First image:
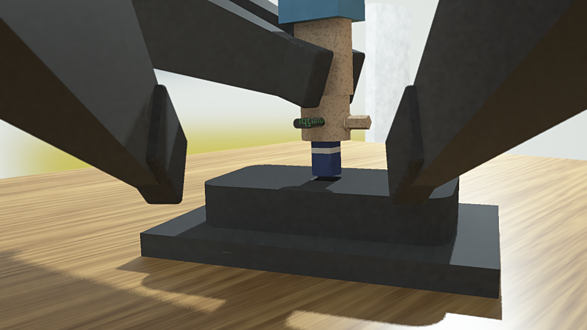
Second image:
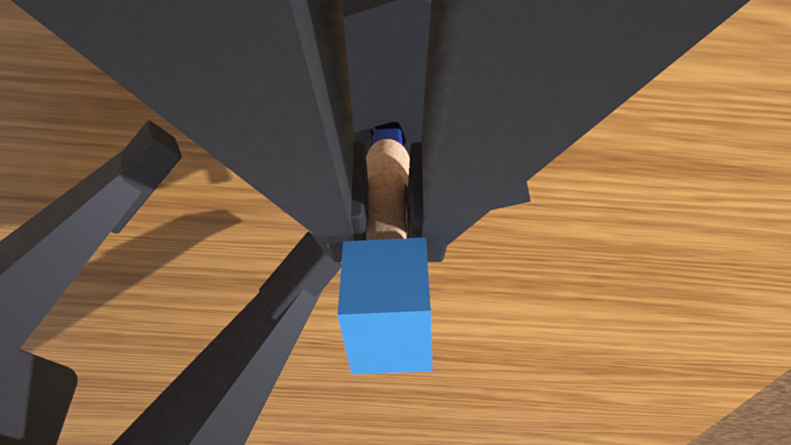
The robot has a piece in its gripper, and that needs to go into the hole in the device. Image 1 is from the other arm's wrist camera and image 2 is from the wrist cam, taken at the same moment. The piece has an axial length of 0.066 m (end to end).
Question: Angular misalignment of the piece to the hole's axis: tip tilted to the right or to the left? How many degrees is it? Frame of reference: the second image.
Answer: 0 deg

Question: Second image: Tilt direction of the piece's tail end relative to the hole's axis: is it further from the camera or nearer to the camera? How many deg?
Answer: 2 deg nearer

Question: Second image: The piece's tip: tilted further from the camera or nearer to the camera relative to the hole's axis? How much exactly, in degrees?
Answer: 2 deg further

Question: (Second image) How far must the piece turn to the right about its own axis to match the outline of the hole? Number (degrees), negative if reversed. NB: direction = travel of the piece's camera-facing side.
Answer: -14

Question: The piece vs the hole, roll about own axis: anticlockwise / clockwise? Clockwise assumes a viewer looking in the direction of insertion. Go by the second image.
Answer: Clockwise

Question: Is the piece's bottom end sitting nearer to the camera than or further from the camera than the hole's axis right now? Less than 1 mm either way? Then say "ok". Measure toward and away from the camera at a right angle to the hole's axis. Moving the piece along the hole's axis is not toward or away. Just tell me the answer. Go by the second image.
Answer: ok
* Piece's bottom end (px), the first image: (326, 174)
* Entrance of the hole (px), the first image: (326, 178)
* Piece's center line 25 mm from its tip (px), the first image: (324, 96)
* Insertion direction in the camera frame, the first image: [0.02, 0.99, 0.15]
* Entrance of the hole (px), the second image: (388, 136)
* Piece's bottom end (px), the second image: (388, 139)
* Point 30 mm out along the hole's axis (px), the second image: (387, 213)
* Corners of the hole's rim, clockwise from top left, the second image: (369, 128), (397, 121), (406, 143), (379, 150)
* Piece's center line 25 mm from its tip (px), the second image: (388, 200)
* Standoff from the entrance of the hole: 0.0013 m
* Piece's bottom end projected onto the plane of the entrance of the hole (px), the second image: (388, 136)
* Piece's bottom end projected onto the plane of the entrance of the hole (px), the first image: (326, 178)

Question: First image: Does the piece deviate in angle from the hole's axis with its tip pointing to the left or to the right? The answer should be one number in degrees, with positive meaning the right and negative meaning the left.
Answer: 1

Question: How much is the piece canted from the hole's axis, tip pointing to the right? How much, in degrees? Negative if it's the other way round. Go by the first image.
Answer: 1

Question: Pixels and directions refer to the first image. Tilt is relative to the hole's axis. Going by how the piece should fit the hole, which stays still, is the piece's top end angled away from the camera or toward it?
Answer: The top end is angled 2 degrees away from the camera.

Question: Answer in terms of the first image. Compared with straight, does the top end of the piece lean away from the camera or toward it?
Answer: away
